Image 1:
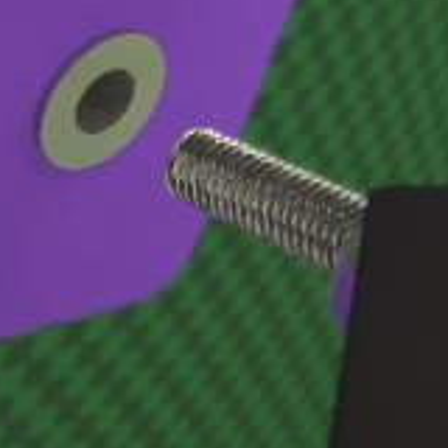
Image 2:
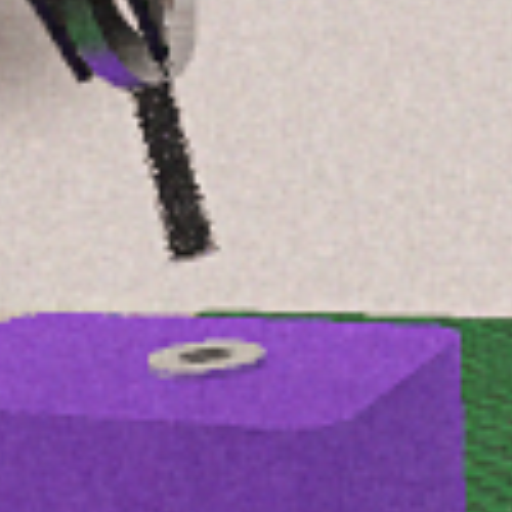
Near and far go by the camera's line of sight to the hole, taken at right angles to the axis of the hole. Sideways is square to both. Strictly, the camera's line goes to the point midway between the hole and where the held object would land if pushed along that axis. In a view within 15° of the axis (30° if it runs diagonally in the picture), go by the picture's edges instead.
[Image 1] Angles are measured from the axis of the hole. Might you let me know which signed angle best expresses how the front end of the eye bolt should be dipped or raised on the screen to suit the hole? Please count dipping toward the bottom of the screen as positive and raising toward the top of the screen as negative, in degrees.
-9°

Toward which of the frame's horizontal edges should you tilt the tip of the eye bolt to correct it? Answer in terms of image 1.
Toward the top edge
